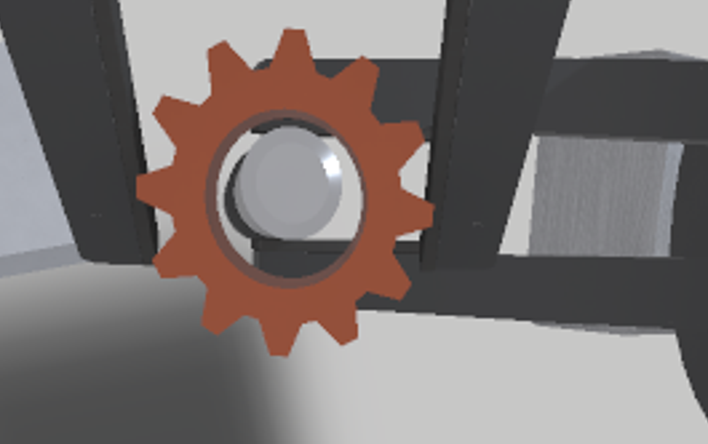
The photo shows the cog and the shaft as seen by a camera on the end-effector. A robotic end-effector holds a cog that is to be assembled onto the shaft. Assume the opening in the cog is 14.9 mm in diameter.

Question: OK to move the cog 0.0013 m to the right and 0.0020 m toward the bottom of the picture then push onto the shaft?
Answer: No. That move goes the wrong way. Tilt the cog's rear end 5° to the right, pivoting on its leading end. Move the cog 0.0013 m to the right and 0.0020 m toward the top of the picture. Then guide it straight on.
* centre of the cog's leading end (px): (289, 200)
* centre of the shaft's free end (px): (292, 183)
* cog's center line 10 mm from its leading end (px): (287, 201)
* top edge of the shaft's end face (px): (291, 143)
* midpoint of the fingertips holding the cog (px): (289, 255)
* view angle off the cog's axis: 1°
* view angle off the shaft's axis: 4°
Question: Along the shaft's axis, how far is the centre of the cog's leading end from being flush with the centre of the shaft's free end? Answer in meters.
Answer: Hard to tell from nearly end-on: roughly 0.0090 to 0.0250 m. A look from the side would settle it.
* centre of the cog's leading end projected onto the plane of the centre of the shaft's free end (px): (281, 203)
